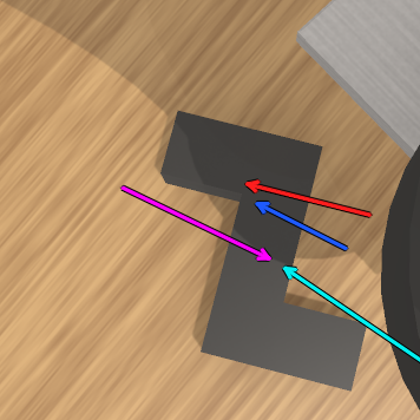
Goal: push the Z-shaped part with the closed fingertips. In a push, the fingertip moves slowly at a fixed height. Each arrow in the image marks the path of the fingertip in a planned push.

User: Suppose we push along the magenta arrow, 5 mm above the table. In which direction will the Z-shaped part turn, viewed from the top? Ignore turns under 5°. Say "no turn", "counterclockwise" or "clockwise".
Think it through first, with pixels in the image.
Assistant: The push goes from (122, 187) to (268, 258).
In the image, it goes mostly right.
The center of mass is at (262, 250).
The push's line passes through the center of mass.
Pushing right, through the center of mass, slides it with almost no turn.
Answer: no turn
